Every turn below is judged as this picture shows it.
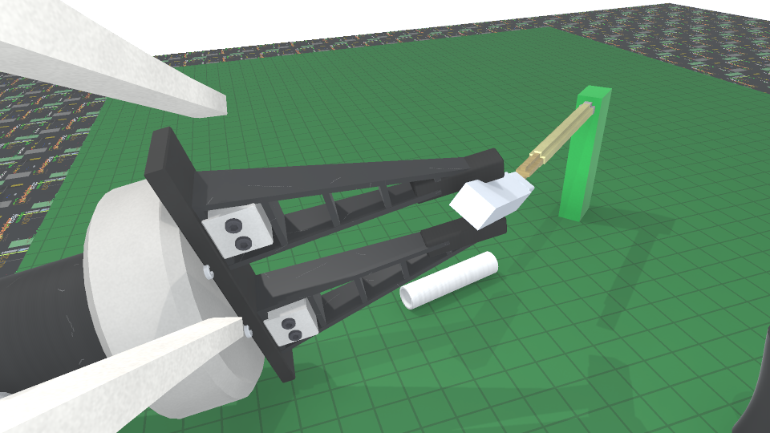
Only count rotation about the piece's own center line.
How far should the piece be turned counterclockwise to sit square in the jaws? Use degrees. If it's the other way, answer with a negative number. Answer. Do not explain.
+30
